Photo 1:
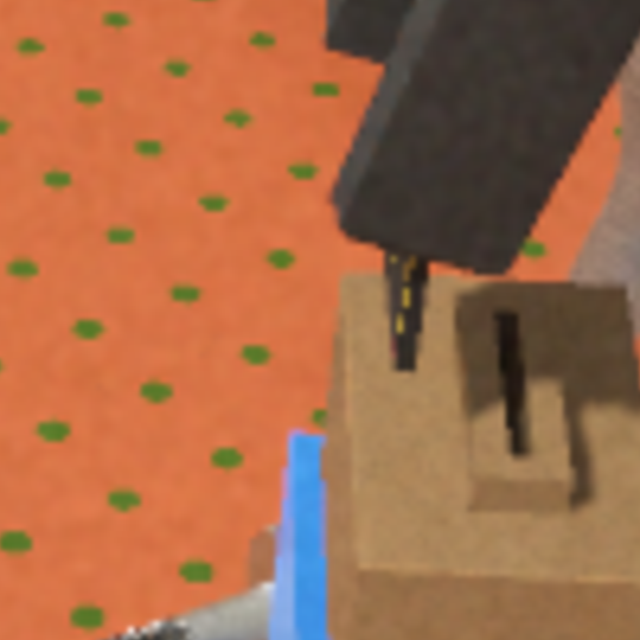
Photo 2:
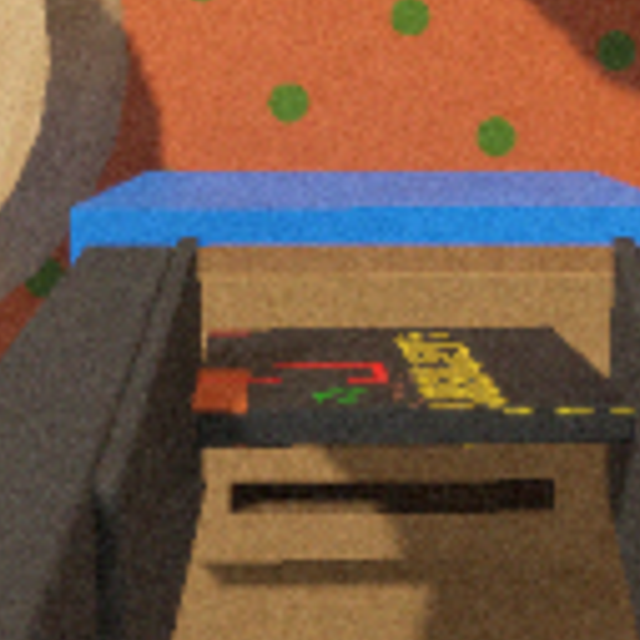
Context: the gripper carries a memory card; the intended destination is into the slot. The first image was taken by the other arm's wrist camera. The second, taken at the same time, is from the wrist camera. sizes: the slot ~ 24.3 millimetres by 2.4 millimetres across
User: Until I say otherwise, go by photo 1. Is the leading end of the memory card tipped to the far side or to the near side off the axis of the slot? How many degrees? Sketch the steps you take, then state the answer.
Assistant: If it were straight, the memory card would be seen about 55° from end-on
It's seen about 57° from end-on
Its rear end leans 57 - 55 = 2° to the far side, so its leading end points to the near side
So: Near side, 2 deg
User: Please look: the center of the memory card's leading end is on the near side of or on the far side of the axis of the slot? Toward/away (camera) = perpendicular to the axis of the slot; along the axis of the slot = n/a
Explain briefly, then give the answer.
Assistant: Photo 1: leading end at x=397, y=304, slot at x=513, y=382
Photo 2: leading end at x=380, y=342, slot at x=392, y=497
Let g be the gap along the axis, d the offset away from photo 1's camera, and s the offset to the right in photo 1
s ≈ -12.6 mm
In photo 1 it looks 5.8 mm out along the axis: 0.8 g + 0.6 d + 0.02 s = 5.8
In photo 2 it looks 0.4 mm across the axis (right is positive): 0.97 d - 0.26 s = 0.4
Solving: g = 9.8 mm, d = -3.0 mm
So: Near side
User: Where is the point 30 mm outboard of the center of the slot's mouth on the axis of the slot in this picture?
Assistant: x=556, y=130
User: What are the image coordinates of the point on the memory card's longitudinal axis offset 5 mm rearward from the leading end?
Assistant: x=403, y=261
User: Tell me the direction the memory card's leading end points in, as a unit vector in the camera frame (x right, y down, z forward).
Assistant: [-0.06, 0.78, 0.62]
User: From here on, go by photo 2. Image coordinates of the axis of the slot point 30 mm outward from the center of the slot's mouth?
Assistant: x=404, y=606
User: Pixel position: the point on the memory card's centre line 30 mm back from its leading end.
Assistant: x=413, y=419
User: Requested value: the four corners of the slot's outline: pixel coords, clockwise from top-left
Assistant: x=229, y=481, x=553, y=479, x=553, y=512, x=229, y=514
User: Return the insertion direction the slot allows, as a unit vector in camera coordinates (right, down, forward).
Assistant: [-0.03, 0.03, 1.00]
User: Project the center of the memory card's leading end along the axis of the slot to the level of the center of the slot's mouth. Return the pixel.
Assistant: x=378, y=324
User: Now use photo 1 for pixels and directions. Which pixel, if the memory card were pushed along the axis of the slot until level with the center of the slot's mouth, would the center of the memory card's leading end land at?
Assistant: x=387, y=381
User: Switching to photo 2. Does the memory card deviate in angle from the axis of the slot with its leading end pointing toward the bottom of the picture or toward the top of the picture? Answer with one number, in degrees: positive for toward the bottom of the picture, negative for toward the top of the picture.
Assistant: 0
